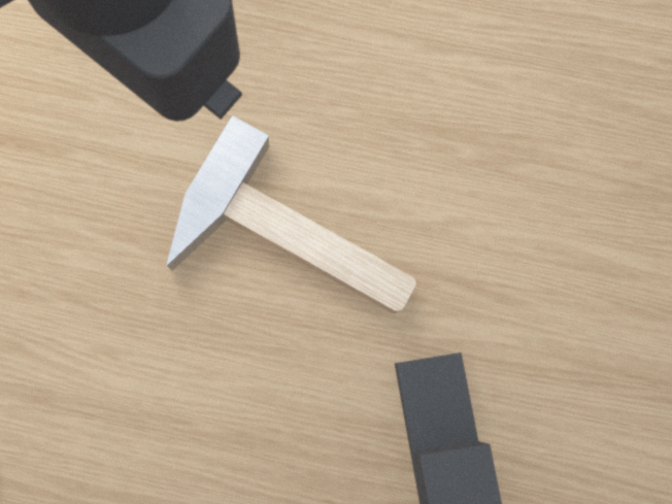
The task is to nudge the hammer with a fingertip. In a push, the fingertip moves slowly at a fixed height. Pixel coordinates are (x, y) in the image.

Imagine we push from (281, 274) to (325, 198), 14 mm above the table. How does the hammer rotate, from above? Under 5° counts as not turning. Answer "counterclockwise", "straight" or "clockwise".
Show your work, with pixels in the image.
In the image, it goes mostly up.
The center of mass is at (226, 190).
The push's line passes right of the center of mass.
Pushing up, right of the center of mass, turns it counterclockwise.
Answer: counterclockwise
